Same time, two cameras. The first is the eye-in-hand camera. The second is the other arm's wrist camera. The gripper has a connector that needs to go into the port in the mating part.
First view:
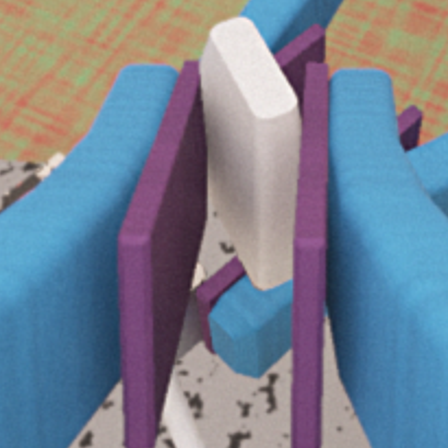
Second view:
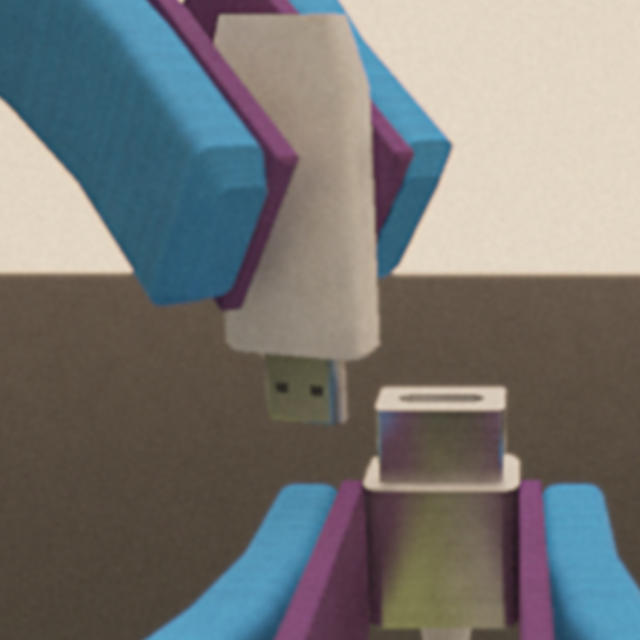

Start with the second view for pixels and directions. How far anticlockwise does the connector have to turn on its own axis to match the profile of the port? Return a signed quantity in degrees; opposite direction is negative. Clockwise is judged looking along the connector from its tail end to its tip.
17
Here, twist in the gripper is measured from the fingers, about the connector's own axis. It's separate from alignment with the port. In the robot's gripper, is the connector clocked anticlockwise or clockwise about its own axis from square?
anticlockwise
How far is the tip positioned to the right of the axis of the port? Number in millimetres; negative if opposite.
-13.4
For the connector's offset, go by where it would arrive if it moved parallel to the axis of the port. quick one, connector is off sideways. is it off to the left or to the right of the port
to the left
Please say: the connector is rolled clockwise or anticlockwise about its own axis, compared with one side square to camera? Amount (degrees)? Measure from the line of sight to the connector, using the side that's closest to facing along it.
28 degrees clockwise
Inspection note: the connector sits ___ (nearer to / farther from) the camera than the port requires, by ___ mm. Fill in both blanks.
Nearer to, 5.4 mm
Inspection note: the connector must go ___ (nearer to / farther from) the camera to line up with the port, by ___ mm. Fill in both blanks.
Farther from, 5.4 mm
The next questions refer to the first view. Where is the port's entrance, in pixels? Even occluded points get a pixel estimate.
(131, 223)
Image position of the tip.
(251, 259)
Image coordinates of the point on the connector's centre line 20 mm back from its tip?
(251, 167)
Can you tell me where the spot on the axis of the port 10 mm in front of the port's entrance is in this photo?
(123, 179)
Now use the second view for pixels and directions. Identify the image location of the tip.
(307, 418)
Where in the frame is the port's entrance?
(441, 398)
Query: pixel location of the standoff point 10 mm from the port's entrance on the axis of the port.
(439, 303)
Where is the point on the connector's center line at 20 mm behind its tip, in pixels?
(294, 211)
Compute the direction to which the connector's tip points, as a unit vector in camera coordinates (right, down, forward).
[0.00, 0.95, 0.31]
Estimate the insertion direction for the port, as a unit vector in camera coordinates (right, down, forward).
[0.00, 0.95, 0.31]
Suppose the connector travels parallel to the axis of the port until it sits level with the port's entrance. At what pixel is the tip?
(307, 419)
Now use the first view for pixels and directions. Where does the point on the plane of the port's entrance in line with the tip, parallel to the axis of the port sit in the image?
(251, 259)
